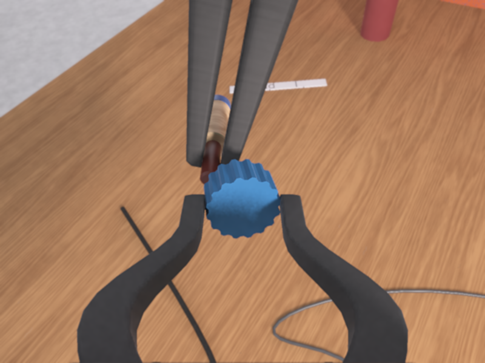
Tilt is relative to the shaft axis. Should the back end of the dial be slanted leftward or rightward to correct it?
It should be slanted leftward.
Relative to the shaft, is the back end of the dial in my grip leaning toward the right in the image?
Yes
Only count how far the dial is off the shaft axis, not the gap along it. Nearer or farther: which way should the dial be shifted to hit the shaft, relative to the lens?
Farther
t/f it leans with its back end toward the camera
true
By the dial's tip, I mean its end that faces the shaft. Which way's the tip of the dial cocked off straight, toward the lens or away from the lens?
Away
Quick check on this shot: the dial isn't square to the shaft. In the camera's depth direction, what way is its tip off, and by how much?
Away from the camera, 5.5°
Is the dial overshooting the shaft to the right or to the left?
right
